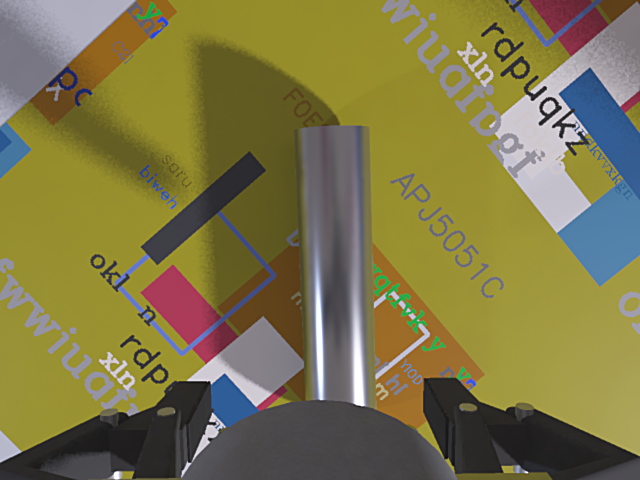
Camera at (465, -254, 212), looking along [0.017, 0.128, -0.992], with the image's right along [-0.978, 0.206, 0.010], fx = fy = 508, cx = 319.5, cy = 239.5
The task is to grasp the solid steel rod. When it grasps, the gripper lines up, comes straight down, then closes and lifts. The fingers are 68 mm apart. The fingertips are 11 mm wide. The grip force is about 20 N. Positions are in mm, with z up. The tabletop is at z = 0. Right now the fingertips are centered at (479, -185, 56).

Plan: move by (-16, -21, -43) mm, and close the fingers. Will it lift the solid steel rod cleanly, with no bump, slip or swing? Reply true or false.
true

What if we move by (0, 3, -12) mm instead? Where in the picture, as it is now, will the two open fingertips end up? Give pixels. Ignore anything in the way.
(220, 390) and (417, 387)

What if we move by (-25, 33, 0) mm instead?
(309, 475) and (516, 472)

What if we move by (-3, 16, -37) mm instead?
(246, 392) and (417, 390)

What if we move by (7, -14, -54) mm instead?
(212, 314) and (373, 312)
